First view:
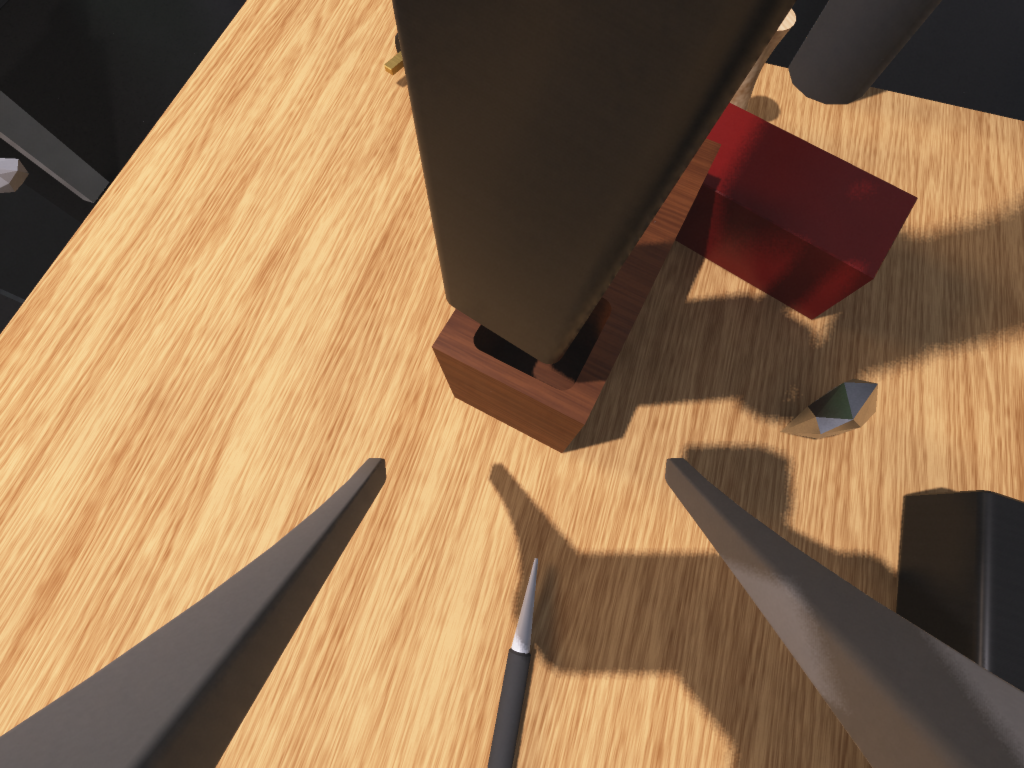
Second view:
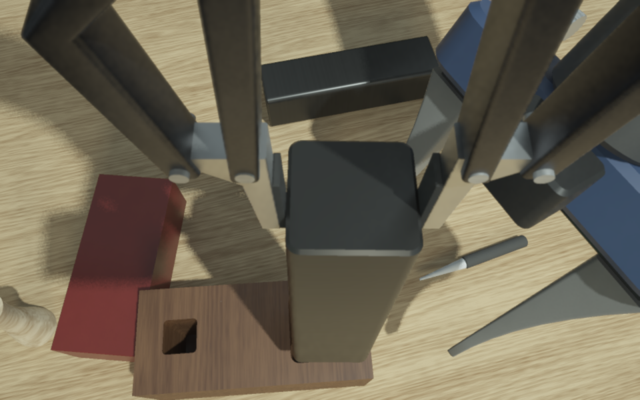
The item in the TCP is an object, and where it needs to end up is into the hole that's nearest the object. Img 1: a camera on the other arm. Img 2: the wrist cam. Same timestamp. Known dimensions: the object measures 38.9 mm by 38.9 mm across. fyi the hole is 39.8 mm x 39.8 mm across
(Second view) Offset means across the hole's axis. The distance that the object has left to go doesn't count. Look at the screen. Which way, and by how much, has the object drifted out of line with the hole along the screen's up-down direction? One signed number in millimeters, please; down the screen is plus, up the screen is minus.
+4.5 mm
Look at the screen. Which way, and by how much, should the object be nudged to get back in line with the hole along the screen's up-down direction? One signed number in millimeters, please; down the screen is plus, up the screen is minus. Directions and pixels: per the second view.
-4.5 mm
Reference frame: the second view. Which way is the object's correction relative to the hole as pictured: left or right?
Left
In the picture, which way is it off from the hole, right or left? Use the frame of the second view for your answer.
right
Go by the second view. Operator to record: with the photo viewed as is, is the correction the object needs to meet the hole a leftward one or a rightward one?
Leftward
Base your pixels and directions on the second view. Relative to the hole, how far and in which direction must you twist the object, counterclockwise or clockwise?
Twist it 4° counterclockwise.
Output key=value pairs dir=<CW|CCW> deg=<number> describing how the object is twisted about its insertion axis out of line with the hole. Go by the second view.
dir=CW deg=4
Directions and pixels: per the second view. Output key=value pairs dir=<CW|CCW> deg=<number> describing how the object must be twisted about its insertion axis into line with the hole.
dir=CCW deg=4
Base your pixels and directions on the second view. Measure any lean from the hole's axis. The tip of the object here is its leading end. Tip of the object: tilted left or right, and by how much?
Left by 2°
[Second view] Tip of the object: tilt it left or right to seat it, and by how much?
Right by 2°
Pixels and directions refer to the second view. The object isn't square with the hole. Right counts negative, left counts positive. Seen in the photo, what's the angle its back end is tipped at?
-2°
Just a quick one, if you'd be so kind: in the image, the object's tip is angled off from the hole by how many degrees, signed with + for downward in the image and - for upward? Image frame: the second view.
+6°
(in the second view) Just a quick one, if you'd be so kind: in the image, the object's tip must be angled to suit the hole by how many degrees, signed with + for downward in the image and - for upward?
-6°
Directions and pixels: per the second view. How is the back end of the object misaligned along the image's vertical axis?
Tilted up
